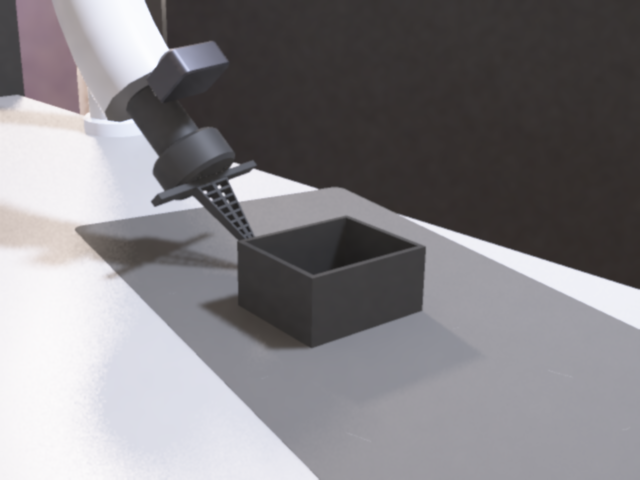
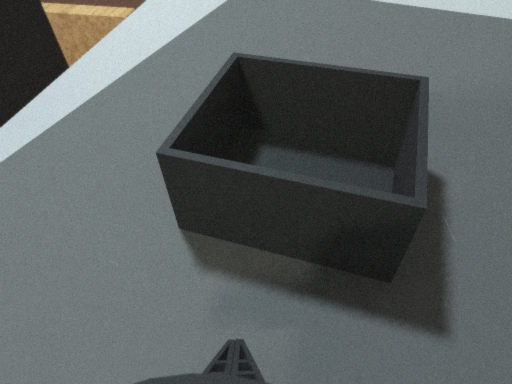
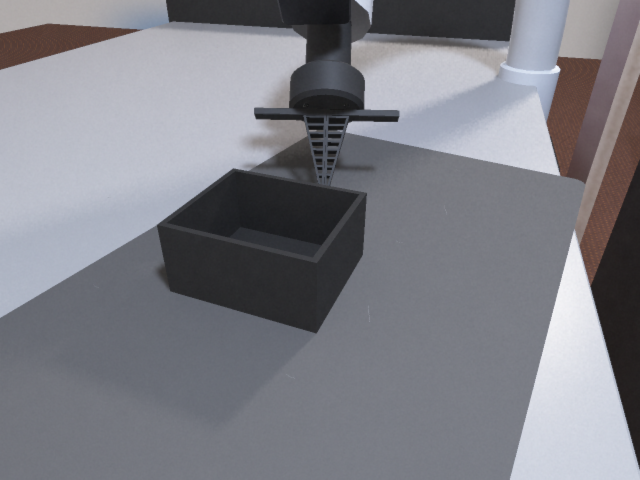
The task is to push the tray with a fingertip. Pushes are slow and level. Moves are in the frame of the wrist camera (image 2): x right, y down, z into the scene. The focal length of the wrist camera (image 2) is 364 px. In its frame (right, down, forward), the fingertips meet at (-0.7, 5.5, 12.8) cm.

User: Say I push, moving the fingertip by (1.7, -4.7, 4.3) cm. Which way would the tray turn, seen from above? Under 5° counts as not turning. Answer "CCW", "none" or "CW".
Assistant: none

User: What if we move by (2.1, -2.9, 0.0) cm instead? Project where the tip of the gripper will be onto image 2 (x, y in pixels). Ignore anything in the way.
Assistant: (294, 264)

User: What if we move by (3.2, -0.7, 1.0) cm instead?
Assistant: (320, 318)
